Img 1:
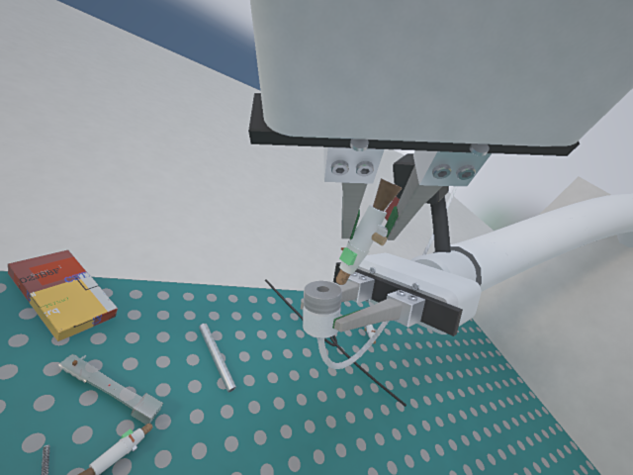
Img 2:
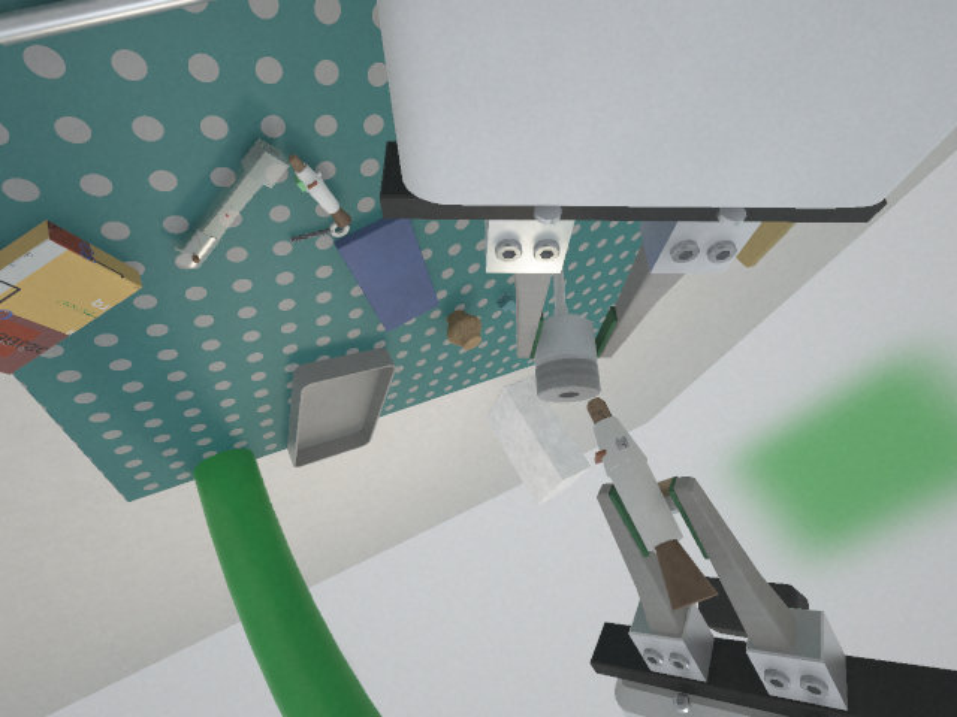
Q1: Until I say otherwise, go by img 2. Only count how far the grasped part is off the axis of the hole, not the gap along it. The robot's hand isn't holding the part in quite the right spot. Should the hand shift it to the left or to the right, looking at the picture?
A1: It should shift it to the left.

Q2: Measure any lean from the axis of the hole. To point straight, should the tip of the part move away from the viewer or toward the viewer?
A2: toward

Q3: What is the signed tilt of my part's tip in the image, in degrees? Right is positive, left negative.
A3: -18°

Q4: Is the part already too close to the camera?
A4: Yes

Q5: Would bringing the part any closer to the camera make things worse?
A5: Yes

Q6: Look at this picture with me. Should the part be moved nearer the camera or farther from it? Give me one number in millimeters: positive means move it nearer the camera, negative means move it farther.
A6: -4.6 mm
